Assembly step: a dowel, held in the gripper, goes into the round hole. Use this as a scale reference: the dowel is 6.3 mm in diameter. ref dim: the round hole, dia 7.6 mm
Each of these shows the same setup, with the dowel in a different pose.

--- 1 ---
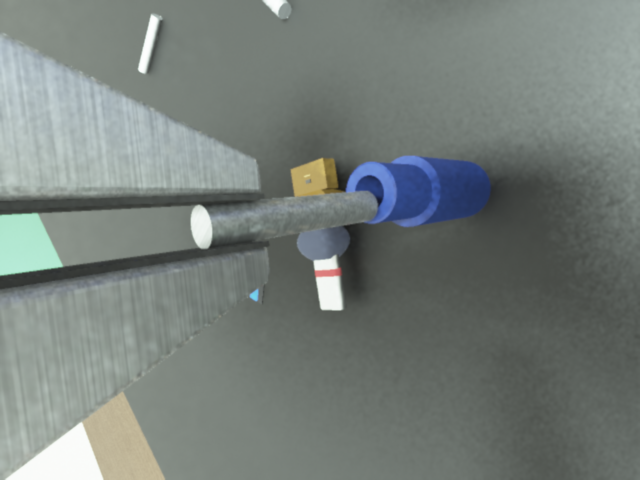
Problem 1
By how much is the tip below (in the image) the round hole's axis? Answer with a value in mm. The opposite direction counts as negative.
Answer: 3
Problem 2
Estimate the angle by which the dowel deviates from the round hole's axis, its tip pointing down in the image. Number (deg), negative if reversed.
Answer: -2
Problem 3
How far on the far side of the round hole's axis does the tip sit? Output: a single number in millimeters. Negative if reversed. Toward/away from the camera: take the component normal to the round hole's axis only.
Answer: 0
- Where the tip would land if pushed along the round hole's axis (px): (370, 205)

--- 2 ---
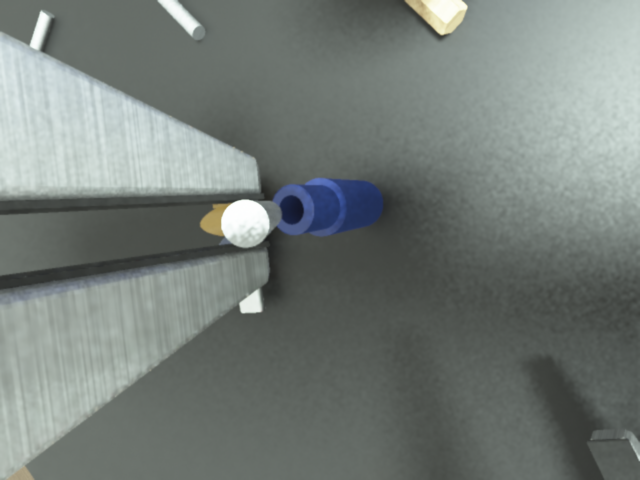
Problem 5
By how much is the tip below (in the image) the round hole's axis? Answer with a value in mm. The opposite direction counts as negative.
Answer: 1
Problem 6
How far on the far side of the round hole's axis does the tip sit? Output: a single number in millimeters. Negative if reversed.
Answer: 0
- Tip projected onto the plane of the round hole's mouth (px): (291, 212)
